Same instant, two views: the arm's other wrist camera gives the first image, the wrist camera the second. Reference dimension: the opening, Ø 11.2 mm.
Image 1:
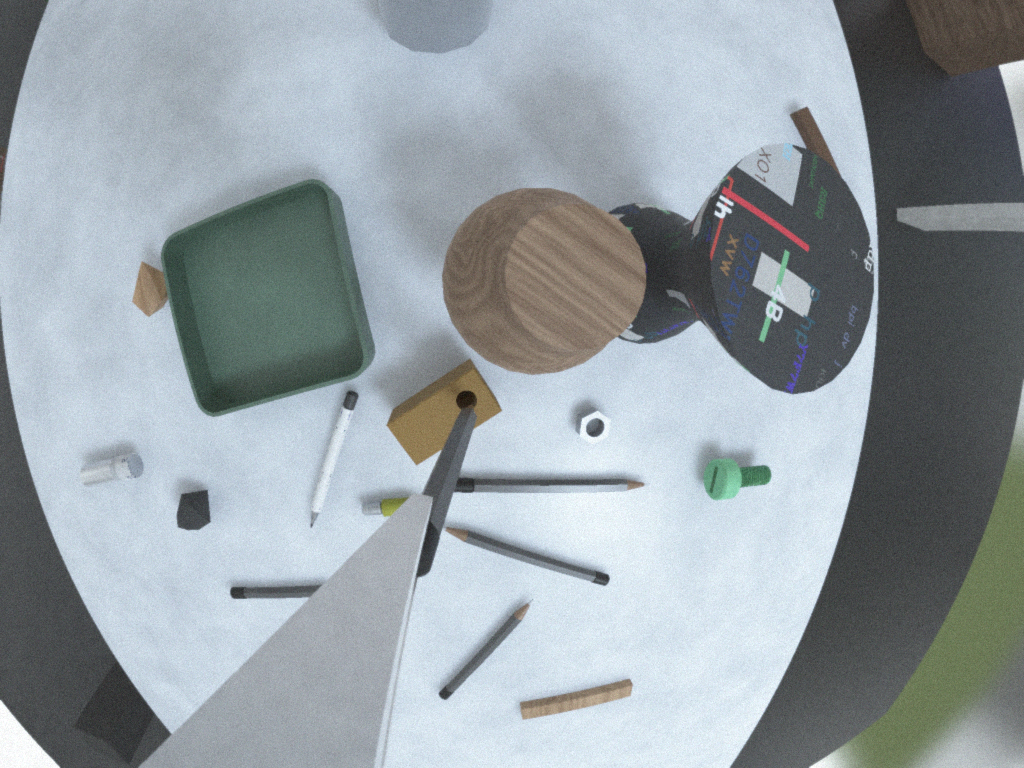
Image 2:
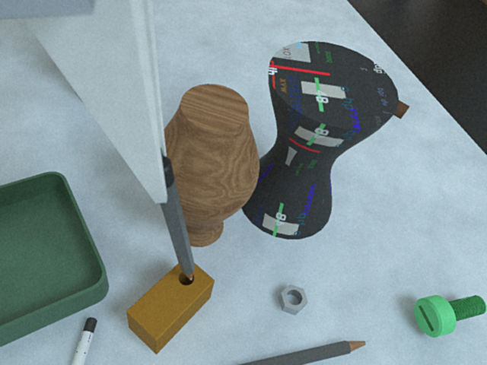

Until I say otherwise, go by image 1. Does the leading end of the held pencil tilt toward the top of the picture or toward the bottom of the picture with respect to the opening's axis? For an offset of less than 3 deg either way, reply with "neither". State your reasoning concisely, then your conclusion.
Leading end at [471, 405]
50 mm back along its center line: [458, 438]
If it were straight, that would be at [479, 436]
The difference has a component of 1.5 px toward the bottom of the picture
At about 2.26 px/mm, that's 1.5 / 2.26 = 0.7 mm
Its rear end leans asin(0.7 / 50) = 1° that way, so its leading end points toward the top of the picture
Answer: neither
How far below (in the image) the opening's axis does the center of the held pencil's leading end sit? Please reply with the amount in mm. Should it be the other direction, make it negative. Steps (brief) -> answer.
Leading end at [471, 405], opening at [466, 400]
Gap along the axis ≈ 1.4 mm
Pushed straight in, it lands at [471, 404]
Its miss has a component of 4.3 px toward the bottom of the picture
Scale that way ≈ 1.83 px/mm
Offset = 4.3 / 1.83 = 2.3 mm
Answer: 2.3
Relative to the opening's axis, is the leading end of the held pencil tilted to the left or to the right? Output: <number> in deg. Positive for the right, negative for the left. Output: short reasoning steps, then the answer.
Leading end at [471, 405]
50 mm back along its center line: [458, 438]
If it were straight, that would be at [479, 436]
The difference has a component of 20.5 px to the left
At about 2.4 px/mm, that's 20.5 / 2.4 = 8.5 mm
Its rear end leans asin(8.5 / 50) = 10° that way, so its leading end points to the right
Answer: 10
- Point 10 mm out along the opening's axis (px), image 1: [467, 405]
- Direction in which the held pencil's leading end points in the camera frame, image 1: [0.02, -0.22, 0.97]
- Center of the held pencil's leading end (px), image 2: [190, 279]
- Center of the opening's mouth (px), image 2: [186, 278]
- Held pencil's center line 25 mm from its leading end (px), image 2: [187, 265]
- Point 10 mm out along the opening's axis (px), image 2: [187, 271]
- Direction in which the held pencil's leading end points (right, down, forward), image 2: [-0.01, 0.56, 0.83]
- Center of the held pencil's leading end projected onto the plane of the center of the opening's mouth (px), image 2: [190, 280]
